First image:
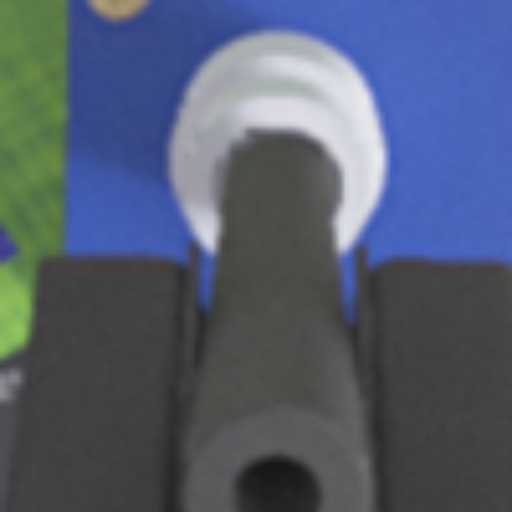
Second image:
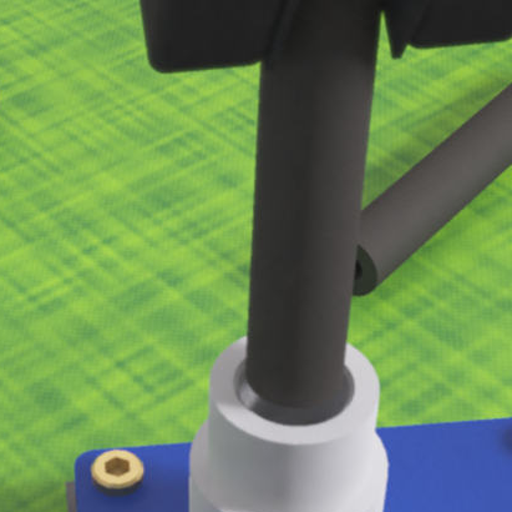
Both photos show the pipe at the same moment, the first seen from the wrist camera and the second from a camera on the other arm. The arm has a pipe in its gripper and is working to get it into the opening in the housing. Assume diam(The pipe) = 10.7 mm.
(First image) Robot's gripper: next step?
It's lined up and straight, so slide it straight in.

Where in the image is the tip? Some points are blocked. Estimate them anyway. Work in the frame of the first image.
(276, 188)

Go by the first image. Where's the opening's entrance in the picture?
(276, 188)

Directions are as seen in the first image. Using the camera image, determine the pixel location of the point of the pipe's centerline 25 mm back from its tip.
(276, 256)

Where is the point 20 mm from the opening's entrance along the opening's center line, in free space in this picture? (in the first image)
(276, 240)

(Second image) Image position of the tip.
(293, 374)

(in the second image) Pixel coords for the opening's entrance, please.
(293, 383)

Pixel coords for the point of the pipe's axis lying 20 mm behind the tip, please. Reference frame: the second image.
(305, 228)

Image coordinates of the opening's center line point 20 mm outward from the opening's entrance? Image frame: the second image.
(304, 239)

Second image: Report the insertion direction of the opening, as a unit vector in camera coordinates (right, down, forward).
[0.04, 0.75, 0.65]

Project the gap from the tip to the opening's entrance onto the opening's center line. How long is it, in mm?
1.2 mm

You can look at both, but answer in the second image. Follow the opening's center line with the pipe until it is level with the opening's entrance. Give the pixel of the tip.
(293, 381)

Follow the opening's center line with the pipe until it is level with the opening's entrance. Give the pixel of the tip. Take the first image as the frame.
(277, 185)
